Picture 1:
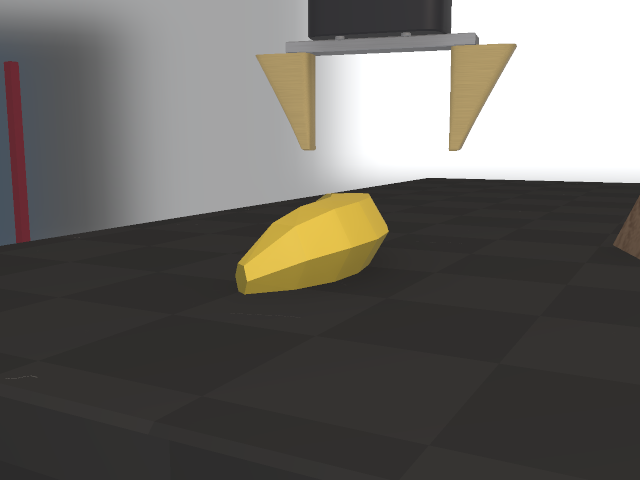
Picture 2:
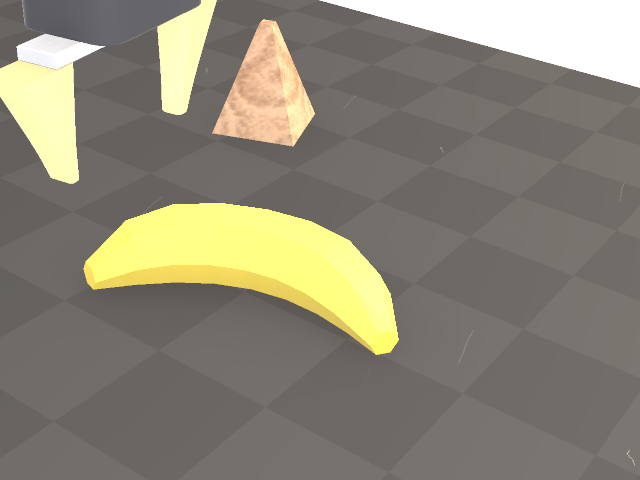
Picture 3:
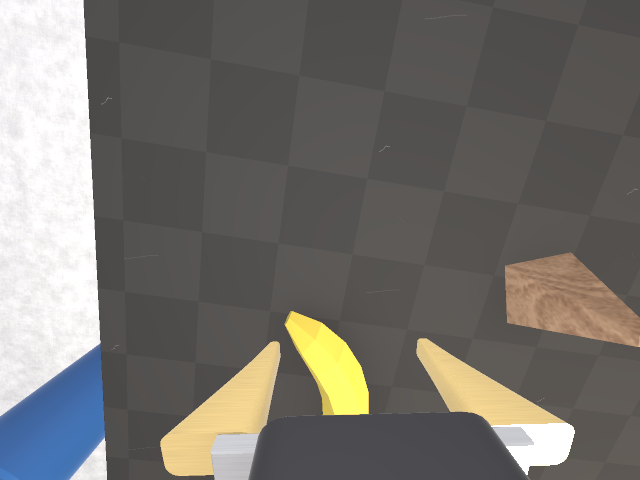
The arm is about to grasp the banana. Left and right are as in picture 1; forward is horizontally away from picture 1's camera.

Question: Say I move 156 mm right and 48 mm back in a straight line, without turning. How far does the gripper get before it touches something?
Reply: About 99 mm
